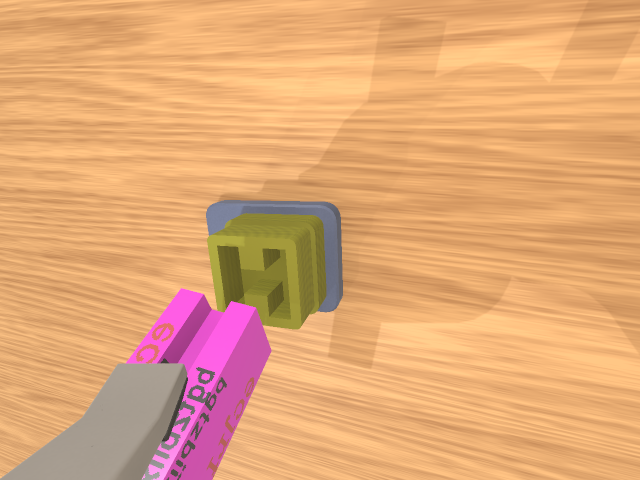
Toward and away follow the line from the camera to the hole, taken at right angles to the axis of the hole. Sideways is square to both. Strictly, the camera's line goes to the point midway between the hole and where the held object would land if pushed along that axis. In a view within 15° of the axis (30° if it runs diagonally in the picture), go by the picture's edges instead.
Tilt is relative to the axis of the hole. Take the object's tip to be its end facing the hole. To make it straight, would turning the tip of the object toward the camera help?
No

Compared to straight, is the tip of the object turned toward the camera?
Yes

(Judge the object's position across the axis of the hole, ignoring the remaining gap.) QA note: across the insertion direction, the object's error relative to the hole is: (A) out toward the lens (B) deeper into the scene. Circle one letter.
B

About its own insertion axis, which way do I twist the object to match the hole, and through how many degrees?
Counterclockwise, through 7 degrees.

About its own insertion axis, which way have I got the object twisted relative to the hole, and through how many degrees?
Clockwise, through 7 degrees.

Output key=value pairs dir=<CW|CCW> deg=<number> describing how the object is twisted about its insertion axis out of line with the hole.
dir=CW deg=7

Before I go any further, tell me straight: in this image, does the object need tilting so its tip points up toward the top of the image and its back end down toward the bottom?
No

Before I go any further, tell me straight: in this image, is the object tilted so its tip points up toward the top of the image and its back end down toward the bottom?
Yes

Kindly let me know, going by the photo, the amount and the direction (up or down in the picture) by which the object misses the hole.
Down, 4 mm

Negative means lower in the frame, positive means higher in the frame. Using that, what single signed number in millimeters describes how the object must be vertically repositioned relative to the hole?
+4 mm

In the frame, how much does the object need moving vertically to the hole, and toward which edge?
4 mm, toward the top edge
